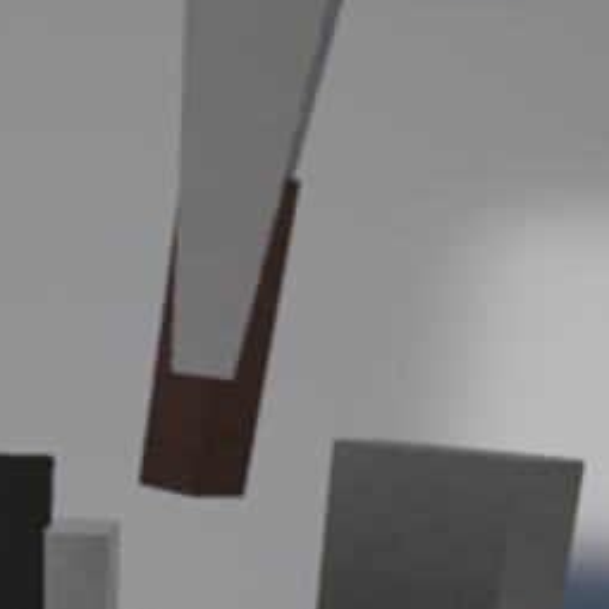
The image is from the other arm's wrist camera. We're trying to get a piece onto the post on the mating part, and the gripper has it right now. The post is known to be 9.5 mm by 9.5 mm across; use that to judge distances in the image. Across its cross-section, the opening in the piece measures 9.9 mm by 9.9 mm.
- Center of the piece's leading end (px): (190, 486)
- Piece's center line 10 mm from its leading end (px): (199, 423)
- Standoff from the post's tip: 2 mm
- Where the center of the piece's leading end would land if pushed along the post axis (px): (189, 500)
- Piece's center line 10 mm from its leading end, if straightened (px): (192, 423)

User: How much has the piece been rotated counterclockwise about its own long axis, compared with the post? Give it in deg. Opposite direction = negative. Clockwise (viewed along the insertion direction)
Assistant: -22

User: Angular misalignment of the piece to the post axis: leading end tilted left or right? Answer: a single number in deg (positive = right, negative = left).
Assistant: -7

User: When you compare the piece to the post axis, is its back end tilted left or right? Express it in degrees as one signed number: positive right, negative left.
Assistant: 7

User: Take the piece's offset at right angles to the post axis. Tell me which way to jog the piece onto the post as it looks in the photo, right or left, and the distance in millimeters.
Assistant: Left, 16 millimeters

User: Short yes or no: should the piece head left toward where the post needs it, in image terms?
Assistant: Yes

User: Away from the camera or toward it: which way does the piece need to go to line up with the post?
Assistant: toward

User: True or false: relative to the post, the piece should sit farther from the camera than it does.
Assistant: False
